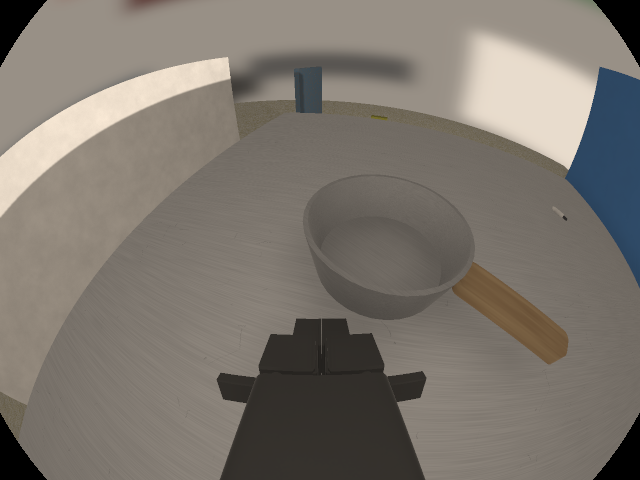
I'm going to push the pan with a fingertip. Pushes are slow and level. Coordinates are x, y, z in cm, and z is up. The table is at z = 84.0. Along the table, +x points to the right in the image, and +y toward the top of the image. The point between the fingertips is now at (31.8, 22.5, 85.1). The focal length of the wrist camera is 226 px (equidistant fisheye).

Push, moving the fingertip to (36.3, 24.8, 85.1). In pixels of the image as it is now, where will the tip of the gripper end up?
(387, 298)

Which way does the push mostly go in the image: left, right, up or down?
right

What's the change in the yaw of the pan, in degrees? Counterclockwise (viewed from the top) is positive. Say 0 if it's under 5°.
18

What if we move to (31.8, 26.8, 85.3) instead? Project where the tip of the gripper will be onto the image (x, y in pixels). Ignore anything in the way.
(321, 275)

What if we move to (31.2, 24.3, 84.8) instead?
(312, 309)
